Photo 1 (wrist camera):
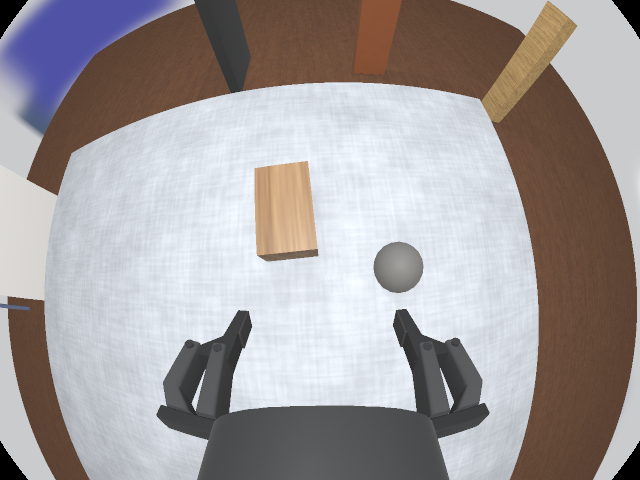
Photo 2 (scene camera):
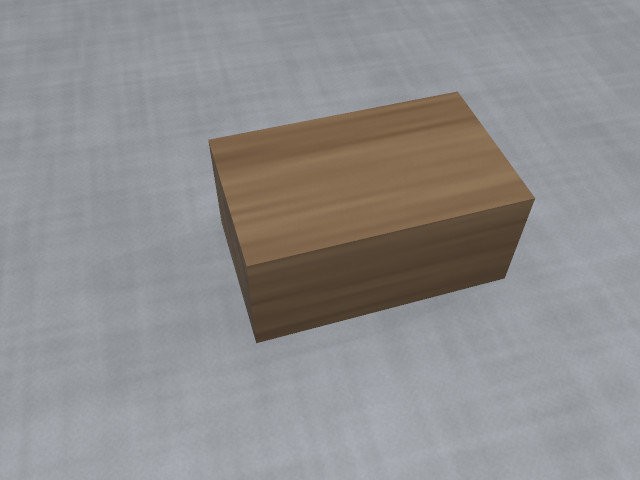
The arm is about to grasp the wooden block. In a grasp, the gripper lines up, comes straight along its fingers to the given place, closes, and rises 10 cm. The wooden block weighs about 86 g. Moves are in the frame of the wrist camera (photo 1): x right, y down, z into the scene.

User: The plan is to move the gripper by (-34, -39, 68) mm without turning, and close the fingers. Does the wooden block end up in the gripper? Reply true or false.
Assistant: true

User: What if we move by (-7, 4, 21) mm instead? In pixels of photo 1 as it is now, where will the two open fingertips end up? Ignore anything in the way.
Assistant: (249, 314) and (373, 314)

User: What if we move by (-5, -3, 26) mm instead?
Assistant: (254, 301) and (375, 301)
